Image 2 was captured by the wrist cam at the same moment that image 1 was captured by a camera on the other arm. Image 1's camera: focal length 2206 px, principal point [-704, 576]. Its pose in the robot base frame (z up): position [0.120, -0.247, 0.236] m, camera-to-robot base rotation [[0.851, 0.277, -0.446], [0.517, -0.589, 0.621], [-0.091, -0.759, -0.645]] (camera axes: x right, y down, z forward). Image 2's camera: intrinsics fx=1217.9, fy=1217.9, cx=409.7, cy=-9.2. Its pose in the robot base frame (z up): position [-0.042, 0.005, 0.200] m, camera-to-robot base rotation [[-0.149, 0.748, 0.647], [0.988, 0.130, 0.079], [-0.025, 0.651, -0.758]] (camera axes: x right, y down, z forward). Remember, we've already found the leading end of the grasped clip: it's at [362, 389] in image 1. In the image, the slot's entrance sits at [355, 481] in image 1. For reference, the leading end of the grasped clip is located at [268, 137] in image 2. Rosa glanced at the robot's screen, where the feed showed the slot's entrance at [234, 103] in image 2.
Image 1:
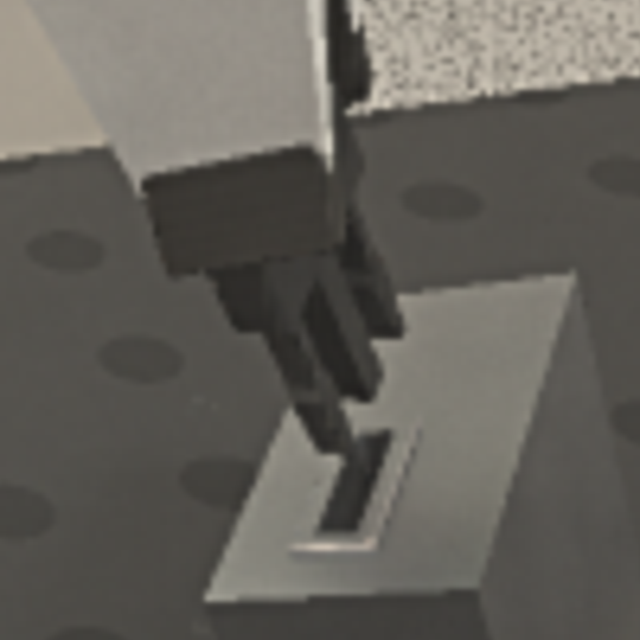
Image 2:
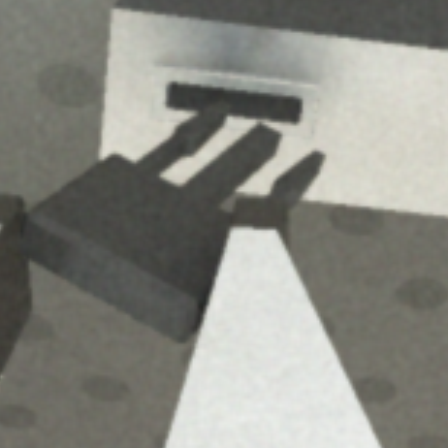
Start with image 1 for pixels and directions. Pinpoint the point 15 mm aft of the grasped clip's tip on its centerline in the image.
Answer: [329, 313]

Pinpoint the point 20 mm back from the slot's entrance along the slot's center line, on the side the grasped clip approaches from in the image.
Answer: [316, 342]

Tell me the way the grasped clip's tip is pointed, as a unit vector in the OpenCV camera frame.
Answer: [0.56, 0.54, 0.63]

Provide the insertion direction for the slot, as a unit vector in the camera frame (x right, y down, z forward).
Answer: [0.43, 0.81, 0.41]

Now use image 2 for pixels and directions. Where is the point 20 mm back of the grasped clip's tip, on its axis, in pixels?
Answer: [208, 188]

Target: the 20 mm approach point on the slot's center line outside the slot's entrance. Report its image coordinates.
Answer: [220, 154]

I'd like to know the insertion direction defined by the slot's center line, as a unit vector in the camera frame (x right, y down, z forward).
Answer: [-0.04, -0.29, 0.96]

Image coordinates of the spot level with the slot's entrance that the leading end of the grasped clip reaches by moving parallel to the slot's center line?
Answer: [272, 115]

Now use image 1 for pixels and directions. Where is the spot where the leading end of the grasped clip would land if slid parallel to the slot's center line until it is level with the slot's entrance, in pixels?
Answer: [379, 450]

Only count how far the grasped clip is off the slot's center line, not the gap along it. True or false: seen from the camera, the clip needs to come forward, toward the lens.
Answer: True

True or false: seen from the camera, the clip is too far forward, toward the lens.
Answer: False

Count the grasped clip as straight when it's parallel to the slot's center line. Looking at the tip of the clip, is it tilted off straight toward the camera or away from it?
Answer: Away

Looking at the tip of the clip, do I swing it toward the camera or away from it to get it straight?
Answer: Toward

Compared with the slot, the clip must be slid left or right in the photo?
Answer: Left

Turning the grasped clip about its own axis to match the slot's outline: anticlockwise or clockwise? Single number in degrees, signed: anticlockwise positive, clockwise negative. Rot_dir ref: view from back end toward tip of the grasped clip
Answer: 12

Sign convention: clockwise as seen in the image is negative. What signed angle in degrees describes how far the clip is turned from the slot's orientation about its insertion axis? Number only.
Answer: -12

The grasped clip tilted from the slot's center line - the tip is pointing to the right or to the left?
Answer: Right

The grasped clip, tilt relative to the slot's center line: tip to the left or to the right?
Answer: Right

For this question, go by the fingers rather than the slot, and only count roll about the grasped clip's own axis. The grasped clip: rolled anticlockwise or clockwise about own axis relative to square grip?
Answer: Clockwise

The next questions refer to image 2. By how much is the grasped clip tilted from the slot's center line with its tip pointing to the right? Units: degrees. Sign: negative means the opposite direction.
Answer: 21

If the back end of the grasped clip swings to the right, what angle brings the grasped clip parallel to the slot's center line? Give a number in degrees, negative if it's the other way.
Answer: 21
